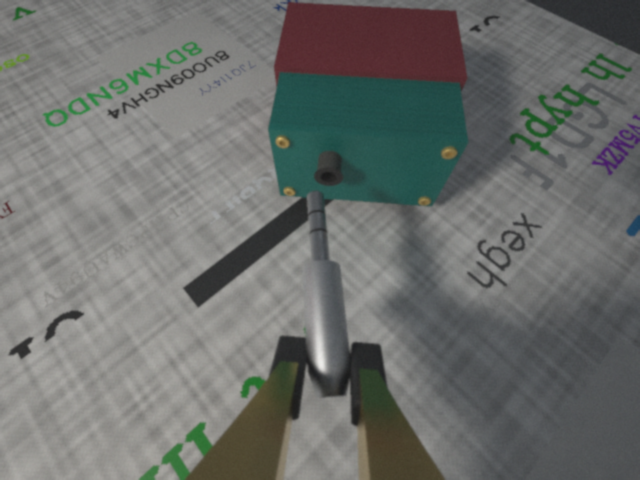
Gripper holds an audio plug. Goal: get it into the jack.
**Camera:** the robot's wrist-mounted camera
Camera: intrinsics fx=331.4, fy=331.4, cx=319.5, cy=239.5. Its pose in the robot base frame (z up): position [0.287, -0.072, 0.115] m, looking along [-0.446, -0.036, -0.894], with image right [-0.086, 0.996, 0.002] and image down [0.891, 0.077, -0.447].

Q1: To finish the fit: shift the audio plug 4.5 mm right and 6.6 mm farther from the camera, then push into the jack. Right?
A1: No. Swing the audio plug's tail end 9° left, pivoting on its tip. Then make that move, and push it straight in.
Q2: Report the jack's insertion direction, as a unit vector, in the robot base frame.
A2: [-1.00, 0.00, 0.00]
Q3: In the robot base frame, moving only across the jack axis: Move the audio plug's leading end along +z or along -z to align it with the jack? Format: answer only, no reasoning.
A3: -z
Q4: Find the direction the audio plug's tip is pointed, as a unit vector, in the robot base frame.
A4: [-0.99, -0.16, 0.00]
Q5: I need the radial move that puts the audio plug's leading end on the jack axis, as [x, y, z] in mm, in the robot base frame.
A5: [0.0, 4.2, -6.8]
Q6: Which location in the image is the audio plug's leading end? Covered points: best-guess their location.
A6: [315, 193]
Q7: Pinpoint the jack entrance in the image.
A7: [328, 177]
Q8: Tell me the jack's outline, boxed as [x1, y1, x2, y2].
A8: [320, 171, 336, 182]
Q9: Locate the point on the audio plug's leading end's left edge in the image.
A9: [309, 194]
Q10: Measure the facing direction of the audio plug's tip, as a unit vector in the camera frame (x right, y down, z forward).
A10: [-0.07, -0.89, 0.45]
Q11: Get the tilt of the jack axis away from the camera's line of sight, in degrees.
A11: 53°
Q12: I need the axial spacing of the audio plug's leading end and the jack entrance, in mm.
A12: 13.4 mm
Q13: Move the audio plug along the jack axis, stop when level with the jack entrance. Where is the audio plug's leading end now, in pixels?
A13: [318, 165]
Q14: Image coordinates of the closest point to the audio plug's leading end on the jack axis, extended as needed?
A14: [325, 204]
